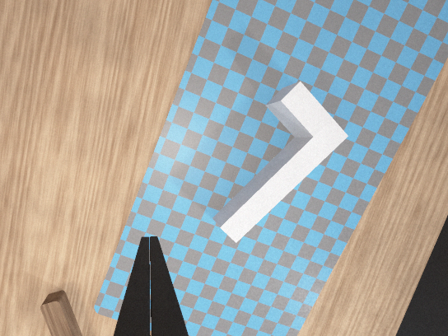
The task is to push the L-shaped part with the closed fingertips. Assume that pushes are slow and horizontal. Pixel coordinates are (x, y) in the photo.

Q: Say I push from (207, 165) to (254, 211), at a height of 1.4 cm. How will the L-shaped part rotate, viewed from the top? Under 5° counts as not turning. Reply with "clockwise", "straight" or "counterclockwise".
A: counterclockwise
